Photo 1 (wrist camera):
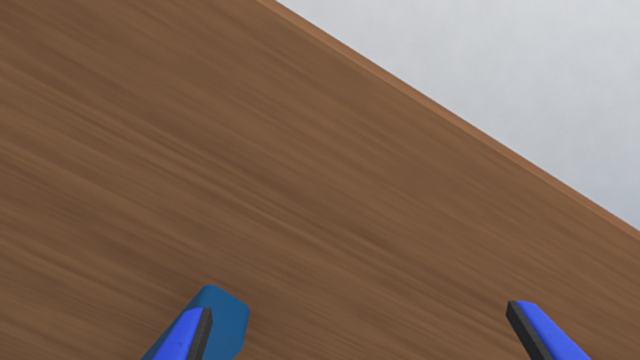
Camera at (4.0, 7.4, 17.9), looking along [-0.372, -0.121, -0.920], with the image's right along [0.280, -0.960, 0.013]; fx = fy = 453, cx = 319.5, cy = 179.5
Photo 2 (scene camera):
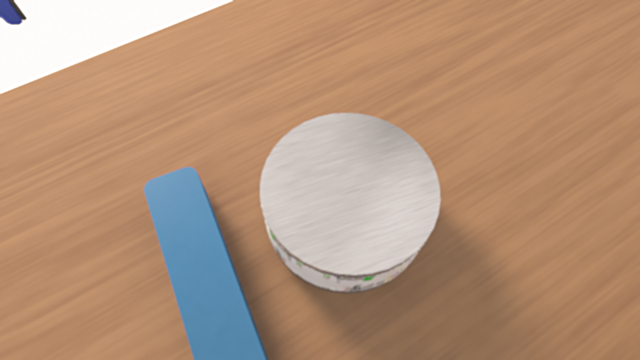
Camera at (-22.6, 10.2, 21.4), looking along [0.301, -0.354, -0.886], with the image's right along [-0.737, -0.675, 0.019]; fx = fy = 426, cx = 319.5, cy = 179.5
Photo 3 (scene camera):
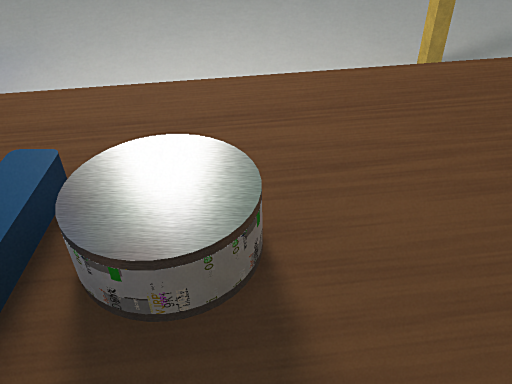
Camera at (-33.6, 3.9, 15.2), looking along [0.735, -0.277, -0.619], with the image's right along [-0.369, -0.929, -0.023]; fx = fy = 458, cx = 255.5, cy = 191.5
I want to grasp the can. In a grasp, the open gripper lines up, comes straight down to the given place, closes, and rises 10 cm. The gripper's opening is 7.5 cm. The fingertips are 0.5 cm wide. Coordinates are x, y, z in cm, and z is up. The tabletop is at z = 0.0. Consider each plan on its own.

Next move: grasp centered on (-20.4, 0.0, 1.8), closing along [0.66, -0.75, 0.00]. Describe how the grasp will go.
It slips out as the fingers close.

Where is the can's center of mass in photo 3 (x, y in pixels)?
(167, 217)

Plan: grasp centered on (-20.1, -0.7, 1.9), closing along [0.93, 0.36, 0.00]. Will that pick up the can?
No
